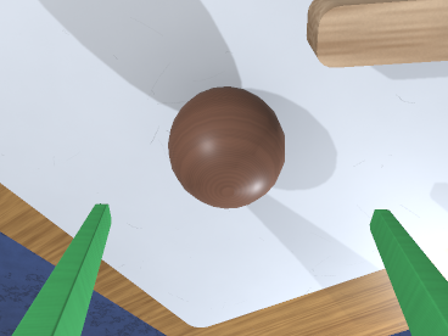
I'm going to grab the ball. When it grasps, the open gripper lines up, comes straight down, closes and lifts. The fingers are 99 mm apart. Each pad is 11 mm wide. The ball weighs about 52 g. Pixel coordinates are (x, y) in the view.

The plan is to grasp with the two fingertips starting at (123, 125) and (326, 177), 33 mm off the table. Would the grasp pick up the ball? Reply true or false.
true
